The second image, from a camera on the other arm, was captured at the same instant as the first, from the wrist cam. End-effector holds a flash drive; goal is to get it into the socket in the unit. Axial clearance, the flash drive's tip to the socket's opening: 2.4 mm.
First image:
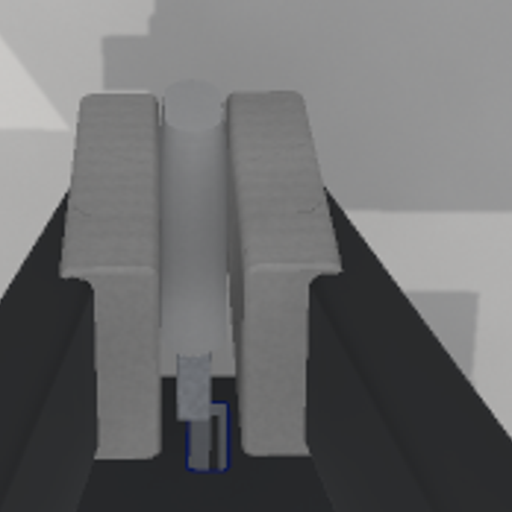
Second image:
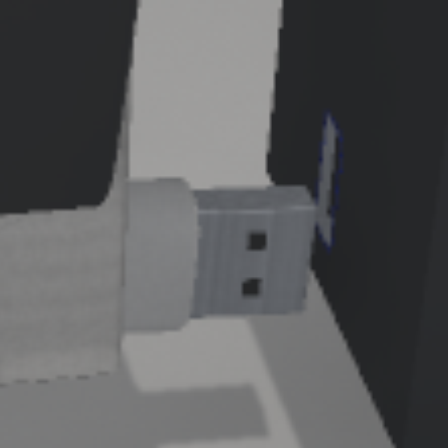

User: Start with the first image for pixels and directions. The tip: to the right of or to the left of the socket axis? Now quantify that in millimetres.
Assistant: Left, 2.1 mm

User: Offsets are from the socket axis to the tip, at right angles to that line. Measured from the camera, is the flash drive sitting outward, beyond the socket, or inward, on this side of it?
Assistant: Outward

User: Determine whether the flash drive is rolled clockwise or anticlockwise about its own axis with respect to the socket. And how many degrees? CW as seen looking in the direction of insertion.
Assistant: Anticlockwise, 3°

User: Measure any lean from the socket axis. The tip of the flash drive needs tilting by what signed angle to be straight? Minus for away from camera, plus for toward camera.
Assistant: +2°

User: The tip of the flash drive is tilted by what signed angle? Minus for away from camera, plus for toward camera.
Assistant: -2°
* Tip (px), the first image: [193, 389]
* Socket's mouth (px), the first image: [208, 435]
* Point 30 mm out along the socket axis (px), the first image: [208, 247]
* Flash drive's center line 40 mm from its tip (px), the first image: [192, 144]
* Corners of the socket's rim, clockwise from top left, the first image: [190, 403], [226, 403], [226, 469], [188, 469]
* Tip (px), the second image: [305, 249]
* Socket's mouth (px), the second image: [328, 181]
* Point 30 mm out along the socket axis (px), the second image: [22, 203]
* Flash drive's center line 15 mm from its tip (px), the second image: [154, 255]
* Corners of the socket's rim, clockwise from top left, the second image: [327, 112], [341, 141], [329, 249], [315, 219]
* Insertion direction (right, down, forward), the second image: [0.98, -0.05, 0.18]
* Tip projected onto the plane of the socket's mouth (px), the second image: [328, 247]
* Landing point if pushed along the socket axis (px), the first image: [193, 403]
